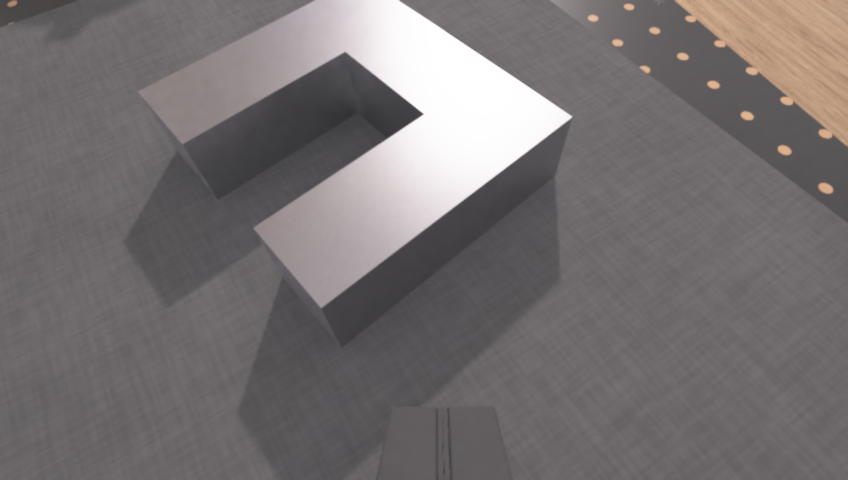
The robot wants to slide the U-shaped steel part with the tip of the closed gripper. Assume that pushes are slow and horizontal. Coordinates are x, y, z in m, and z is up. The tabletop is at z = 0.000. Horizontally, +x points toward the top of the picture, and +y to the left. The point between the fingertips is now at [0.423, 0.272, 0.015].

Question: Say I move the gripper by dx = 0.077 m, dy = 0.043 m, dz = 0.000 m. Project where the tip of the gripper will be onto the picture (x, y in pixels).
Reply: [293, 167]

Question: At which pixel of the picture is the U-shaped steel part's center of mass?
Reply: [366, 127]

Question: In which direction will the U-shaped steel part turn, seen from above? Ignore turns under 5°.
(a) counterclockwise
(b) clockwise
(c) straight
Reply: b
